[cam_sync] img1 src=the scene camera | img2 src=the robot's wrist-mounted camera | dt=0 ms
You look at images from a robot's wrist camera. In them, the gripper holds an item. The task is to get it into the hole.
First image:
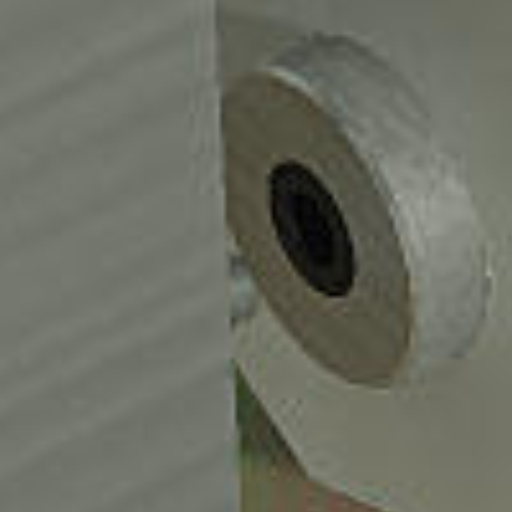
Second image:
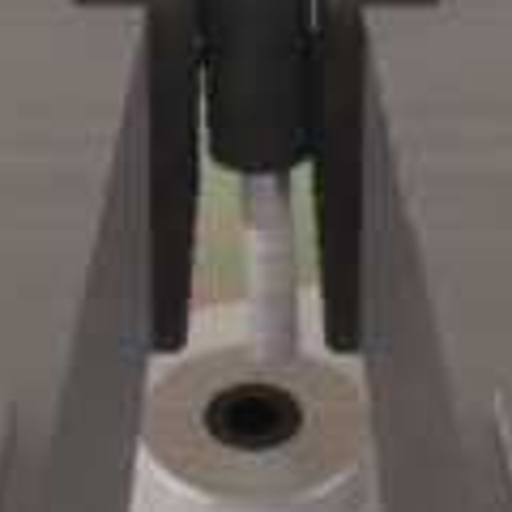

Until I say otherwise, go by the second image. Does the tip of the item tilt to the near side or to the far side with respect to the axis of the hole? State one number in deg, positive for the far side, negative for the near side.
0
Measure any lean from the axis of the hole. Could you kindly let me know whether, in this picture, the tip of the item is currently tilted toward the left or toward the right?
The tip is tilted toward the right.
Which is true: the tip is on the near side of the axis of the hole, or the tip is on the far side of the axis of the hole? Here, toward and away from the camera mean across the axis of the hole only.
far side
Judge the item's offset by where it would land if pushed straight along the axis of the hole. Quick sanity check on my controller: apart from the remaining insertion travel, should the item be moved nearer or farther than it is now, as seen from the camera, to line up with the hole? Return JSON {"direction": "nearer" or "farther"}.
{"direction": "nearer"}
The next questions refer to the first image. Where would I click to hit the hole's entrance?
[311, 229]
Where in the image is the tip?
[242, 279]
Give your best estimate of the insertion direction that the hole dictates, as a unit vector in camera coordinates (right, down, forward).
[0.83, -0.33, 0.45]
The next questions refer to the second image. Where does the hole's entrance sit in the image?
[253, 415]
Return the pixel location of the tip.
[275, 354]
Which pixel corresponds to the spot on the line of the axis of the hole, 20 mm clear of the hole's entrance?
[252, 180]
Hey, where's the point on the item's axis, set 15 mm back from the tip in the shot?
[265, 182]
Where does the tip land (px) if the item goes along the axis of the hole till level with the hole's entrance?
[275, 390]
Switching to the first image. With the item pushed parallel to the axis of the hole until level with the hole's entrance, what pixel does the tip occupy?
[291, 256]
